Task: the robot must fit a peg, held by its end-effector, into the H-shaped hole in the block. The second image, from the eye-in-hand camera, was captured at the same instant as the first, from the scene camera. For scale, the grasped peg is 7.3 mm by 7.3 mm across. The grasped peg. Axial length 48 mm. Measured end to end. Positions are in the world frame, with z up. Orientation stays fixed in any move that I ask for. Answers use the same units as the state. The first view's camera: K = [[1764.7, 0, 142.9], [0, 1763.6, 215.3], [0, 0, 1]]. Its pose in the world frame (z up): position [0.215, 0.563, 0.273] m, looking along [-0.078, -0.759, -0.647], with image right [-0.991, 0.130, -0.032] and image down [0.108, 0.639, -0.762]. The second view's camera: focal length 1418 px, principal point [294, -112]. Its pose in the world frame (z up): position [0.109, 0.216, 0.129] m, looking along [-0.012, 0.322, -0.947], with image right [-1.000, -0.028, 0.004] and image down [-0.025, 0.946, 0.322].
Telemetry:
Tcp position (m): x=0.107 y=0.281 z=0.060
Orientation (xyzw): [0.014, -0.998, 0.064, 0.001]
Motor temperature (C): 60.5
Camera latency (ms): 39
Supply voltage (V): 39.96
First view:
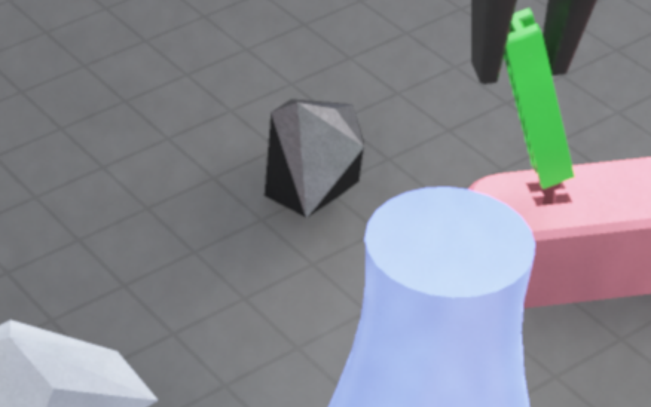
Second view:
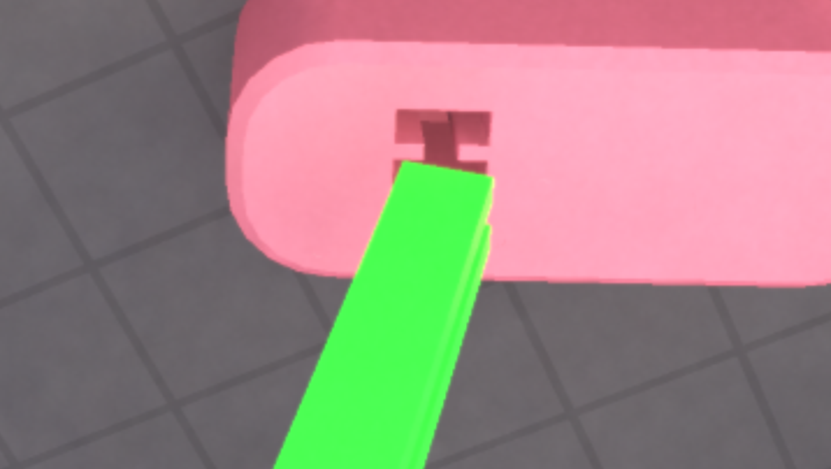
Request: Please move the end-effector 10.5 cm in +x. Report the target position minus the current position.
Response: x=0.105 y=0.000 z=0.000
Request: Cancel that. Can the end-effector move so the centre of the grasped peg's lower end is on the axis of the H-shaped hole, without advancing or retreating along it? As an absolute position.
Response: x=0.107 y=0.280 z=0.060
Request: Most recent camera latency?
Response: 39 ms
